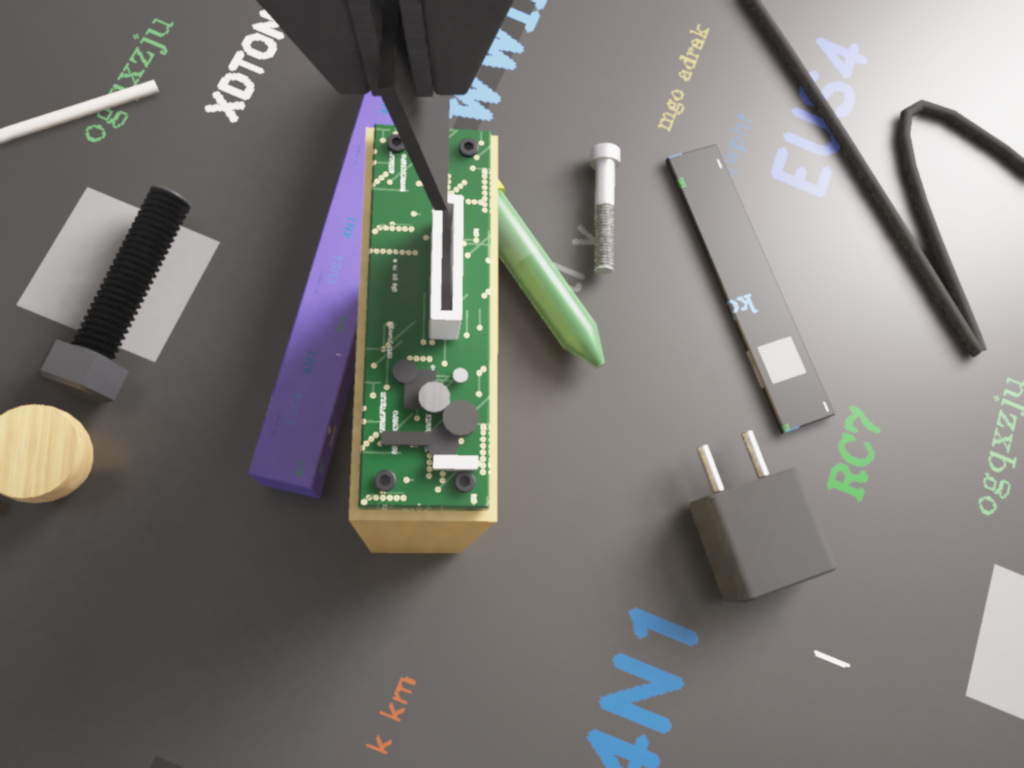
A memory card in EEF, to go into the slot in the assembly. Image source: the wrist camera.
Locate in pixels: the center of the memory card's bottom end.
[442, 142]
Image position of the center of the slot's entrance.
[447, 255]
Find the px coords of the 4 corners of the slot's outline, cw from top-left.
[442, 202], [454, 202], [453, 311], [440, 310]
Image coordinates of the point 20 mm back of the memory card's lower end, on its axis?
[413, 64]
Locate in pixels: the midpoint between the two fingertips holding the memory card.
[404, 61]
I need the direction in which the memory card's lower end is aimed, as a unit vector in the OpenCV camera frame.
[0.13, 0.25, 0.96]
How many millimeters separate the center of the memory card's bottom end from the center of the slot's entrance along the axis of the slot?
44 mm
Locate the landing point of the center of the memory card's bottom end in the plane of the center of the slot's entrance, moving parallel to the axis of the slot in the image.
[433, 253]
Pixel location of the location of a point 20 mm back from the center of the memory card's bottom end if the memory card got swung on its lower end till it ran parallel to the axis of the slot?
[449, 66]
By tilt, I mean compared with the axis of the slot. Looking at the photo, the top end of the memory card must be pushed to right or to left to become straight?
right
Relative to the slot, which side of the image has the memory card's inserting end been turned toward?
Right
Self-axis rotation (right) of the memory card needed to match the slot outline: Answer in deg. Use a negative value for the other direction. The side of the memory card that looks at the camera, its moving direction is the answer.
0
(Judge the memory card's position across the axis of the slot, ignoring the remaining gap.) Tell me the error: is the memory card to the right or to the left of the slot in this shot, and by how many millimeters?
To the left, 3 millimeters
